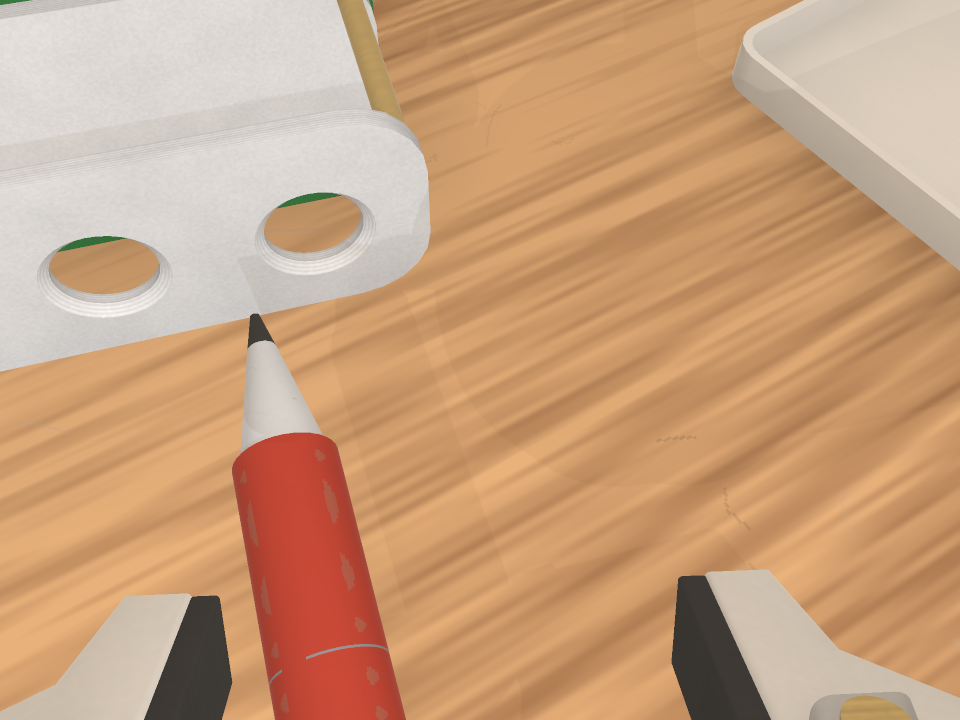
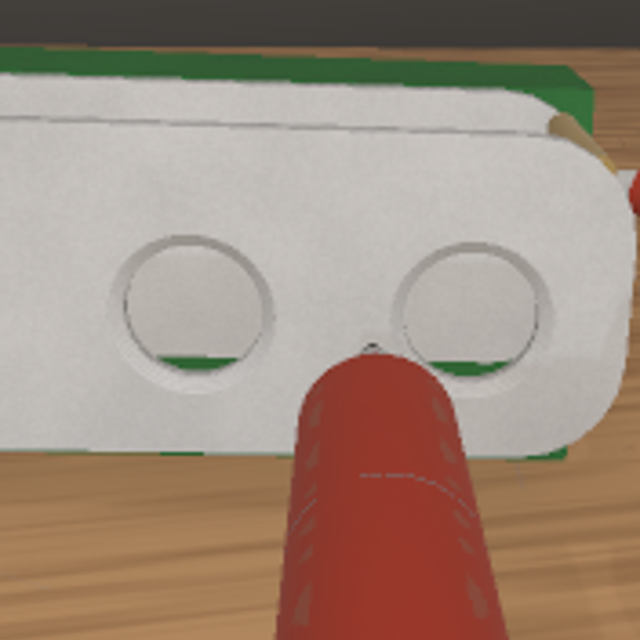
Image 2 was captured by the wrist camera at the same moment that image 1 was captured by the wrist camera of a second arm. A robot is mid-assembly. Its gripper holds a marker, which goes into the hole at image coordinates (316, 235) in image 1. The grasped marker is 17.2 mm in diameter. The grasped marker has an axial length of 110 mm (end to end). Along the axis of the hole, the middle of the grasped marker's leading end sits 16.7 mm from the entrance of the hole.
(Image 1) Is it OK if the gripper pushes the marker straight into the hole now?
No. Tilt the marker's tail end 2° away from the camera, pivoting on its leading end. Shift the marker 14 mm right and 1 mm away from the camera. Then slide it straight in.
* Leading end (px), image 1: (254, 316)
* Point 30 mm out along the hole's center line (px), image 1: (347, 361)
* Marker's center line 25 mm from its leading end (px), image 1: (279, 430)
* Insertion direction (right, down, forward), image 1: [-0.28, -0.81, 0.51]
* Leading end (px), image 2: (372, 349)
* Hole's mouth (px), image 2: (472, 322)
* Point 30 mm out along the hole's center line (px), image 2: (489, 395)
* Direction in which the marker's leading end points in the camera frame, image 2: [-0.07, -0.35, 0.94]
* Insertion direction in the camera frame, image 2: [-0.05, -0.38, 0.92]
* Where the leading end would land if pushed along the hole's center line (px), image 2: (372, 312)
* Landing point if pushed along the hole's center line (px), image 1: (241, 247)
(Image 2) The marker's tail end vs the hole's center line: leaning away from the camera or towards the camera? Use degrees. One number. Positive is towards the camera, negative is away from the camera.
2
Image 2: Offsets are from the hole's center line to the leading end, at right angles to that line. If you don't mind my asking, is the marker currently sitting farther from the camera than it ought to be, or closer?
closer
